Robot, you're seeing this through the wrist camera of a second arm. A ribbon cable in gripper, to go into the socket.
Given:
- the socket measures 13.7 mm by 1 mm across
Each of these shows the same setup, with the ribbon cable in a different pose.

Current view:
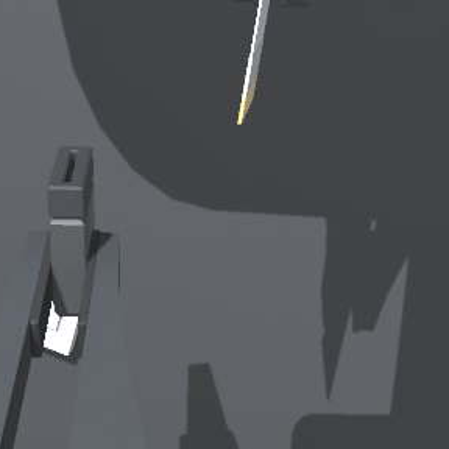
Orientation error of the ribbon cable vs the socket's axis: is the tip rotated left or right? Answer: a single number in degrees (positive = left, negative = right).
7
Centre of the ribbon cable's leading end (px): (245, 110)
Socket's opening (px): (70, 165)
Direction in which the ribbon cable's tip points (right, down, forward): [-0.17, 0.83, 0.53]

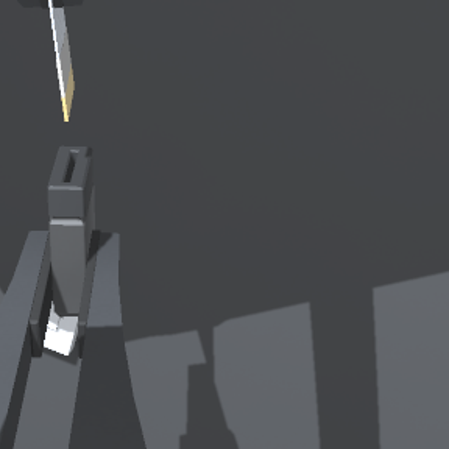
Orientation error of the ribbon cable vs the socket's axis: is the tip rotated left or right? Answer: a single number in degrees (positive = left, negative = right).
-5
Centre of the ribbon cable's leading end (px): (69, 103)
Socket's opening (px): (70, 165)
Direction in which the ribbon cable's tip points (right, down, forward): [0.02, 0.77, 0.63]

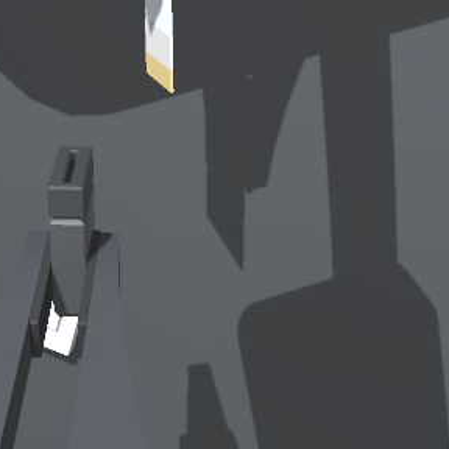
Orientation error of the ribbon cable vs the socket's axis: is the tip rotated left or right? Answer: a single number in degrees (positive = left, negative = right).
-1
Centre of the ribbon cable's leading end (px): (159, 82)
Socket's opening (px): (70, 165)
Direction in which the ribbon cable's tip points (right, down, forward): [-0.03, 0.84, 0.54]

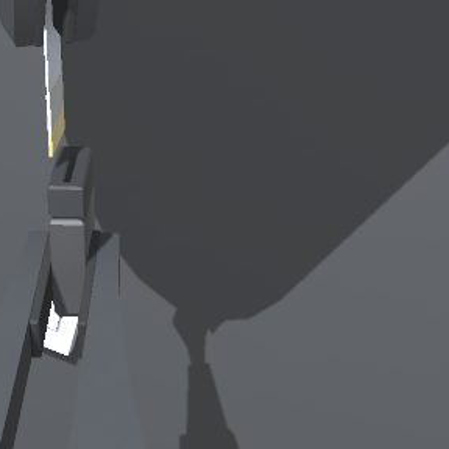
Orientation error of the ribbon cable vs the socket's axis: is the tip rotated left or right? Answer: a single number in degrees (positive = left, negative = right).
0
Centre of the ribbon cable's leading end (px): (57, 142)
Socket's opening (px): (70, 165)
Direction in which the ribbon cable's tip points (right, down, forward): [-0.05, 0.84, 0.53]
